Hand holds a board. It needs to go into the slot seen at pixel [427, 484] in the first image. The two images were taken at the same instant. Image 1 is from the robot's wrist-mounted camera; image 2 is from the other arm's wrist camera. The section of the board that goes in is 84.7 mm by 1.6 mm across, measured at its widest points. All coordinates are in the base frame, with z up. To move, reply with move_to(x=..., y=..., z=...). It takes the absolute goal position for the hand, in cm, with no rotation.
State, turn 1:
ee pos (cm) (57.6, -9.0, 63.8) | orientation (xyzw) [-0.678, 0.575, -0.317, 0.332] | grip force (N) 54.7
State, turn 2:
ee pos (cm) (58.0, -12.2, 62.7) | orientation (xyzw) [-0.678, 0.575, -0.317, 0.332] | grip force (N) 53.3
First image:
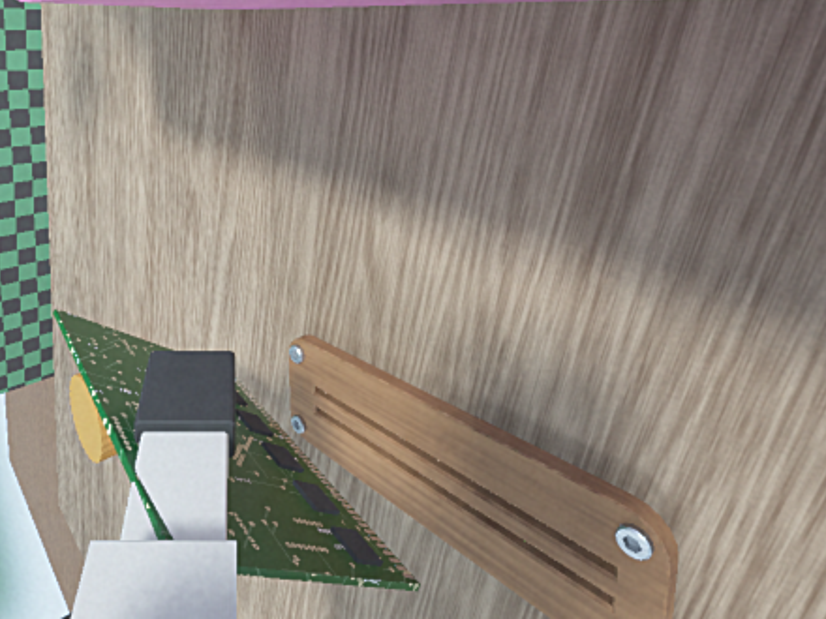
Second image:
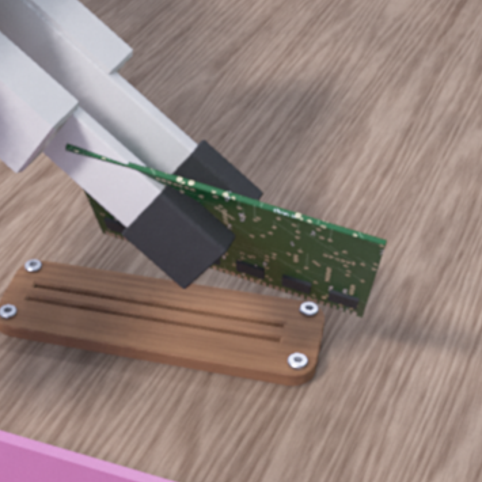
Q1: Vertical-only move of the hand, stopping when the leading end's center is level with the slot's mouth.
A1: move_to(x=58.0, y=-12.2, z=60.6)

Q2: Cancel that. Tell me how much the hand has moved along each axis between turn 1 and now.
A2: (0.4, -3.2, -1.1)
